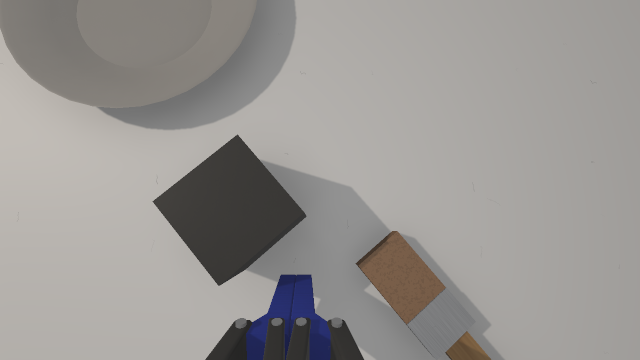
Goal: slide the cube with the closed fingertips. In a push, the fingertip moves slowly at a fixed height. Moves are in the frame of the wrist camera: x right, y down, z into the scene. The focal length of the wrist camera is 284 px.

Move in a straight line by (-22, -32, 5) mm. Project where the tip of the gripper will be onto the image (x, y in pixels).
(260, 236)

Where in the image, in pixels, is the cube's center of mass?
(241, 210)

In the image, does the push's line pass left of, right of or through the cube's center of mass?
Through it

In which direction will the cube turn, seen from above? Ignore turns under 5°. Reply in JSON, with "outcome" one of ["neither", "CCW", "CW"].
{"outcome": "neither"}

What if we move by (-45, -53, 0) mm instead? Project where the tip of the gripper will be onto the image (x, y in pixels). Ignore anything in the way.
(219, 202)
